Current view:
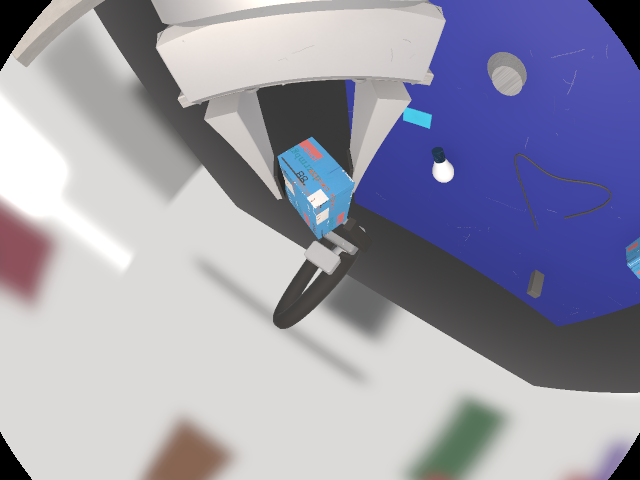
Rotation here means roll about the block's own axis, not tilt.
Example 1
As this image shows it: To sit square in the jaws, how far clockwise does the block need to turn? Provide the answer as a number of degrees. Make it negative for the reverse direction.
31
